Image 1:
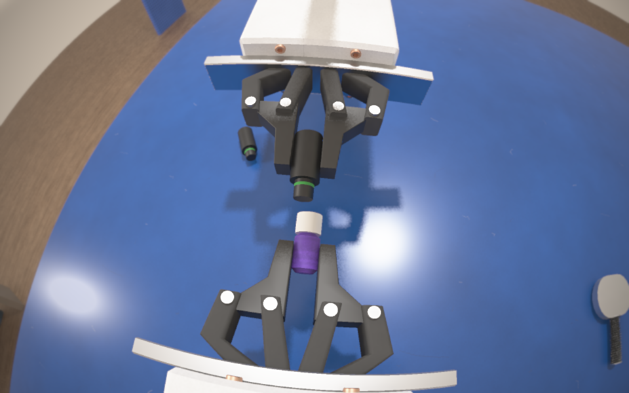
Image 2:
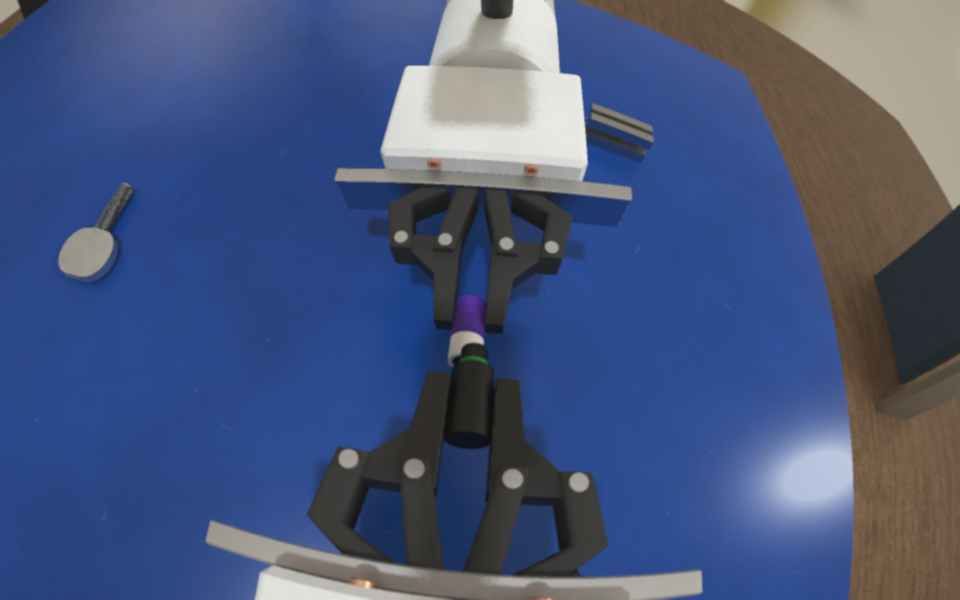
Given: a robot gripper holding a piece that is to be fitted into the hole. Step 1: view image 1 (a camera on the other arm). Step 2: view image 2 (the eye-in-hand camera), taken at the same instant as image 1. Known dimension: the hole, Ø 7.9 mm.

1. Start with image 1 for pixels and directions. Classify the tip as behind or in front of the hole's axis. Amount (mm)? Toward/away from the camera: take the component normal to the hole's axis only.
in front, 11.7 mm
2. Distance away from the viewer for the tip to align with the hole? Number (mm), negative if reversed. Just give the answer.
11.7
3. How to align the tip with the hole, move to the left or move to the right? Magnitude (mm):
right, 3.4 mm
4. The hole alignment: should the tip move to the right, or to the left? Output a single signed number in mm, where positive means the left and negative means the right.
-3.4
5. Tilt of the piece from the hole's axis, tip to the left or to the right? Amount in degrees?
right, 1°
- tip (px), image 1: (302, 199)
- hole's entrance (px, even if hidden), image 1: (309, 215)
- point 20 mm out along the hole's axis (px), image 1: (314, 171)
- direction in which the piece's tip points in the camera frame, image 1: [-0.07, 0.94, -0.32]
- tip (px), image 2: (474, 350)
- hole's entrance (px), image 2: (464, 362)
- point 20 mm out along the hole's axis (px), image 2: (457, 423)
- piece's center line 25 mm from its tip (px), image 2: (468, 432)
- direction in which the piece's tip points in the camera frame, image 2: [0.06, -0.76, 0.65]
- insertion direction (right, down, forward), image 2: [0.08, -0.78, 0.62]
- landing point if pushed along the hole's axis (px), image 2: (475, 342)
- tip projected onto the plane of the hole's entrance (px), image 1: (302, 205)
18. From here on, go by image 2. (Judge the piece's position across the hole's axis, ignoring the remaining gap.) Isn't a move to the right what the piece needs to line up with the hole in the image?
No
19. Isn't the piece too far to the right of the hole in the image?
Yes
